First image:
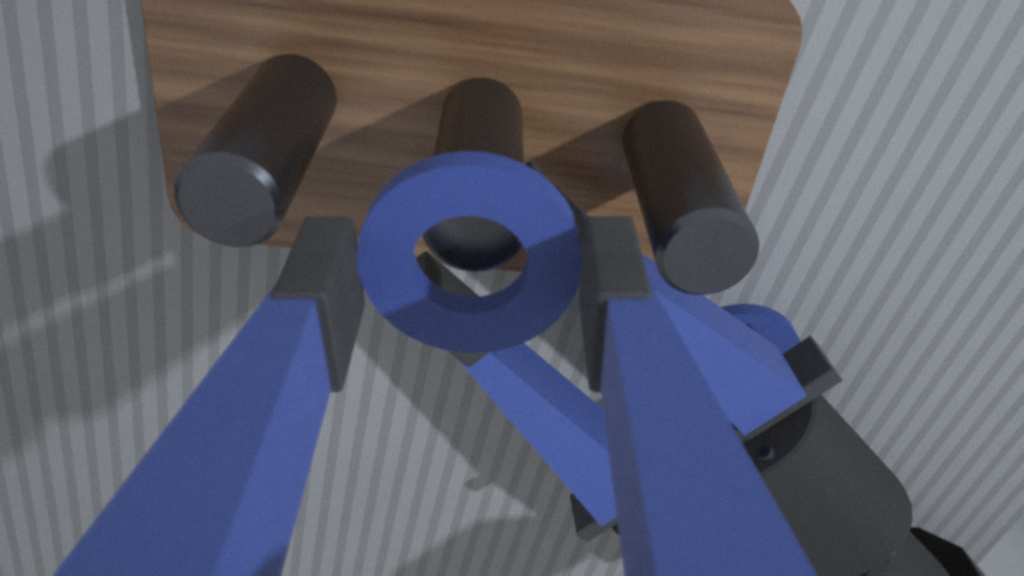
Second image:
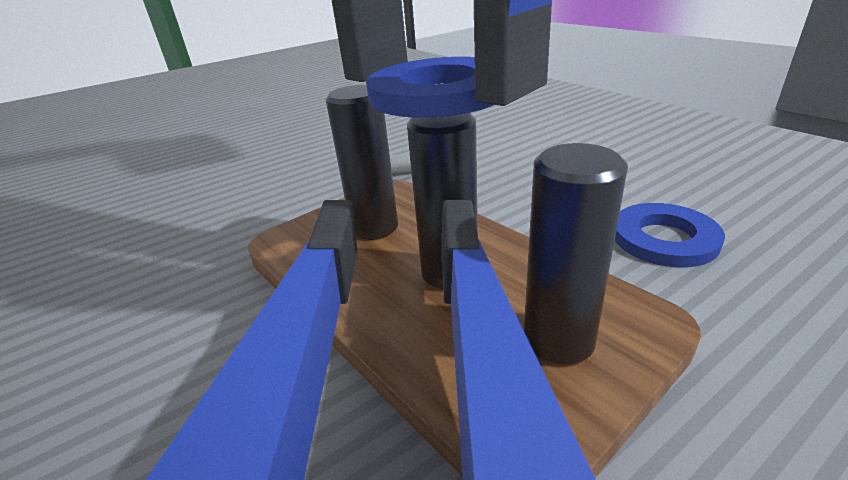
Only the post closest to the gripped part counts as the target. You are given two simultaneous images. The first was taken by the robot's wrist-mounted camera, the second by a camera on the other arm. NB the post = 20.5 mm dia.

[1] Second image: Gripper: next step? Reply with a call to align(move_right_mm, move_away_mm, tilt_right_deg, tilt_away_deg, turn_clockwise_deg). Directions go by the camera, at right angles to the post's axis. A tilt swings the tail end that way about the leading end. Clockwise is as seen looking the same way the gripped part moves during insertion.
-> align(0.1, -0.1, 1, 0, 0)
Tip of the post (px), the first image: (473, 231)
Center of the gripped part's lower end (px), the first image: (471, 250)
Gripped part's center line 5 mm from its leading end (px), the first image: (470, 265)
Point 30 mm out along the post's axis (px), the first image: (466, 326)
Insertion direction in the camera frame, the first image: [0.00, -0.57, 0.82]
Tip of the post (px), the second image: (441, 117)
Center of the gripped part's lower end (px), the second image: (439, 93)
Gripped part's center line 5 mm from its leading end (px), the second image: (438, 75)
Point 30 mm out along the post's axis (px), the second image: (434, 3)
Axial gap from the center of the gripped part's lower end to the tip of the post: 6.8 mm
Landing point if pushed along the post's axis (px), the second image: (440, 117)
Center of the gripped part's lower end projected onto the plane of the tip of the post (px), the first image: (472, 231)
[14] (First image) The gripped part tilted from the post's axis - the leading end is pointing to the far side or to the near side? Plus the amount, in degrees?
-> Near side, 1°
